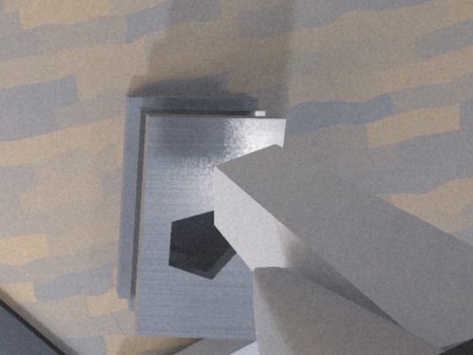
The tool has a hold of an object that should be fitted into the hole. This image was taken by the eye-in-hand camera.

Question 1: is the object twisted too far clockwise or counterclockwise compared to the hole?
counterclockwise
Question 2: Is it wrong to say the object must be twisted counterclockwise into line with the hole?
Yes
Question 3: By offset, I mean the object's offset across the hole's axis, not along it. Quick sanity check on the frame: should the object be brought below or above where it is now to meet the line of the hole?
Below
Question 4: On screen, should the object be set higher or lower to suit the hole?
lower
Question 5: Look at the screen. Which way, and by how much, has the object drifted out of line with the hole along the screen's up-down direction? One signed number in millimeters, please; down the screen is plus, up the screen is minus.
-32.0 mm
